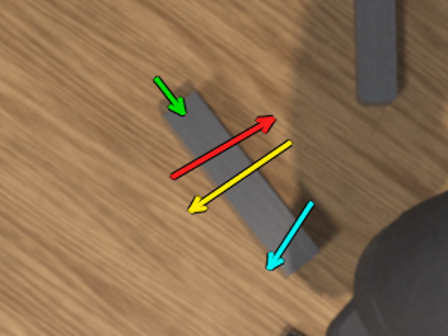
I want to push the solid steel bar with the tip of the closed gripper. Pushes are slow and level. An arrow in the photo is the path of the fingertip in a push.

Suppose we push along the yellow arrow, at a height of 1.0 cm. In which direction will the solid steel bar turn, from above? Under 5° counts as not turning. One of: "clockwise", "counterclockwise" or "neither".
counterclockwise
